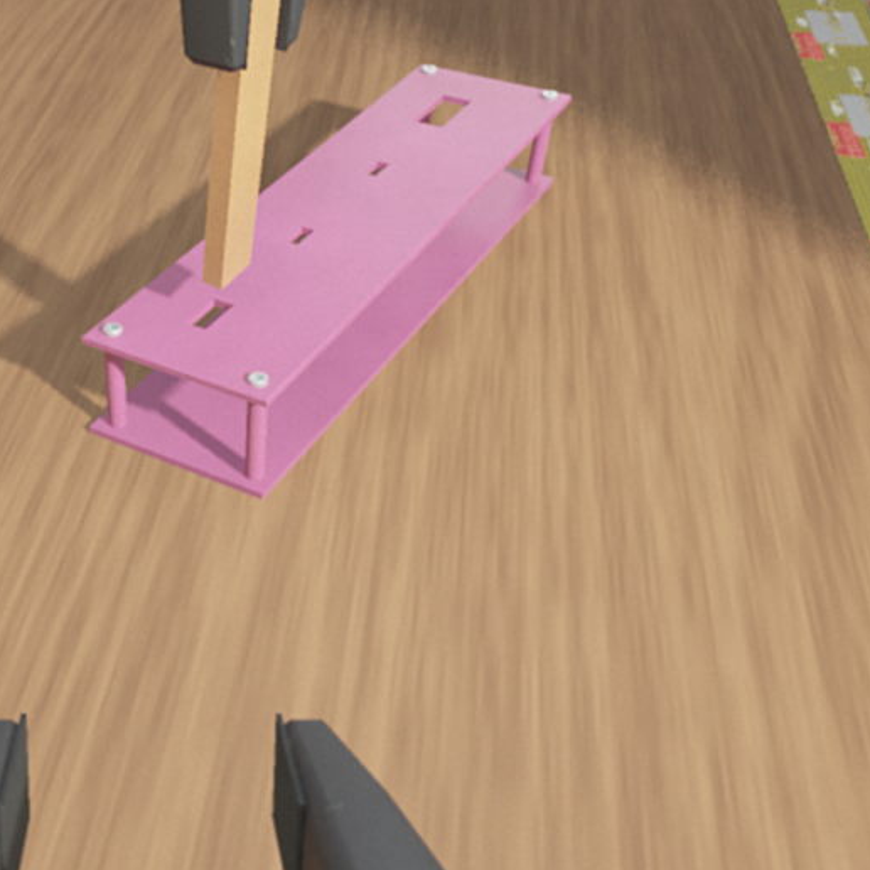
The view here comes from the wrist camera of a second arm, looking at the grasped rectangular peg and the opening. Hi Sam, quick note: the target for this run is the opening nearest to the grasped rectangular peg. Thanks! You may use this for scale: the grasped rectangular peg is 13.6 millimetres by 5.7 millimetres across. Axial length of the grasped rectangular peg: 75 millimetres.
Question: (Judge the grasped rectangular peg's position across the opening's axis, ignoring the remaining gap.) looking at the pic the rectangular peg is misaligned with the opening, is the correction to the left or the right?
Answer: to the left
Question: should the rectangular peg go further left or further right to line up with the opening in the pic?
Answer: further left
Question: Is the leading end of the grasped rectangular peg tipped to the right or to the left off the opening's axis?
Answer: left
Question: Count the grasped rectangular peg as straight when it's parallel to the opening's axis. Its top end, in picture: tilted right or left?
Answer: right
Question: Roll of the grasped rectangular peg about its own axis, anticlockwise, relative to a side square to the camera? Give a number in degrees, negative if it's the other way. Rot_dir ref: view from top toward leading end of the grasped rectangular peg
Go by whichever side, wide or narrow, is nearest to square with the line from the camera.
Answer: -28.9
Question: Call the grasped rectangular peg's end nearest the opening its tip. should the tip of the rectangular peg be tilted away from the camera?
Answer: no
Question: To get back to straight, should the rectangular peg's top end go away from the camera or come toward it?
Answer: Away
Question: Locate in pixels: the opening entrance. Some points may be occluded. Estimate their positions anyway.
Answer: x=210, y=314
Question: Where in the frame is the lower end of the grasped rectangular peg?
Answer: x=226, y=272
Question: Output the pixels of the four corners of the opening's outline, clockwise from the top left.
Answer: x=186, y=323, x=214, y=298, x=234, y=304, x=205, y=329
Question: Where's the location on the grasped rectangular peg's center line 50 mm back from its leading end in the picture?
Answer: x=244, y=77
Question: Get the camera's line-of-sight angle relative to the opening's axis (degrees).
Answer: 58.7°
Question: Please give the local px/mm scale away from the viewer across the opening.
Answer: 2.1
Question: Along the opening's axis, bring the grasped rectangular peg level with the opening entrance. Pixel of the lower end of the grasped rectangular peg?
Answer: x=225, y=315
